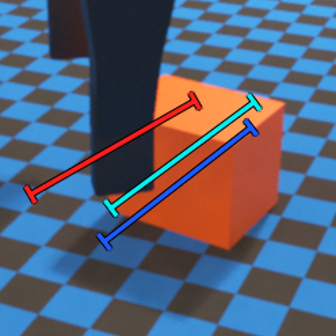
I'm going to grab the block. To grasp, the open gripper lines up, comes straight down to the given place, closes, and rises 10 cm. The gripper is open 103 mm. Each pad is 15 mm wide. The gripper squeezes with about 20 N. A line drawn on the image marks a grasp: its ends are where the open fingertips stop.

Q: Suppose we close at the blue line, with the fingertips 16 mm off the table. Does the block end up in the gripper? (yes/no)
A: yes
